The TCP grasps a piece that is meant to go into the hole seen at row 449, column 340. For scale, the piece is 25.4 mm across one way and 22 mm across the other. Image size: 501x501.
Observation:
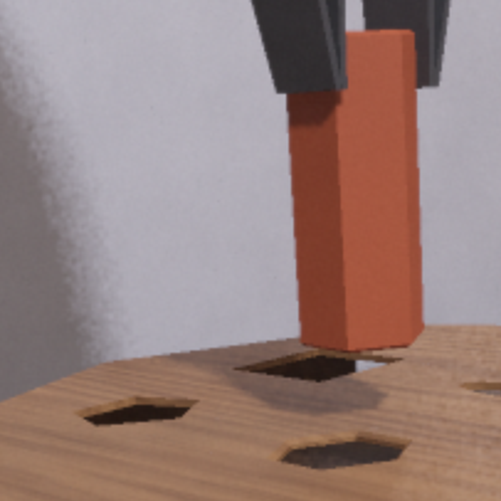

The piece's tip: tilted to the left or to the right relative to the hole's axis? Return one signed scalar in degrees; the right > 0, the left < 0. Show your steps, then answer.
Tip at [363, 340]
50 mm back along its center line: [351, 77]
If it were straight, that would be at [348, 77]
The difference has a component of 2.5 px to the right
At about 5.35 px/mm, that's 2.5 / 5.35 = 0.5 mm
Its rear end leans asin(0.5 / 50) = 1° that way, so its tip points to the left
Answer: -1
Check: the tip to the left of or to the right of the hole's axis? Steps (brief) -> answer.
Tip at [363, 340], hole at [340, 449]
Gap along the axis ≈ 16.2 mm
Pushed straight in, it lands at [367, 419]
Its miss has a component of 28.7 px to the right
Scale that way ≈ 5.21 px/mm
Offset = 28.7 / 5.21 = 5.5 mm
Answer: right
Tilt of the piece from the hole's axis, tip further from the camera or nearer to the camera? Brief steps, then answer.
If it were straight, the piece would be seen about 80° from end-on
It's seen about 78° from end-on
Its rear end leans 80 - 78 = 2° nearer to the camera, so its tip points further from the camera
Answer: further
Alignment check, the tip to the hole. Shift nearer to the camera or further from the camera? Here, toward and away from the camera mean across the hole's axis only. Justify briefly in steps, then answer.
Tip at [363, 340], hole at [340, 449]
Gap along the axis ≈ 16.2 mm
Pushed straight in, it lands at [367, 419]
Its miss has a component of 27.6 px further from the camera
Scale that way ≈ 1.28 px/mm
Offset = 27.6 / 1.28 = 21.6 mm
Answer: nearer
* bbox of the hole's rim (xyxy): [274, 432, 405, 467]
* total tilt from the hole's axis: 2°
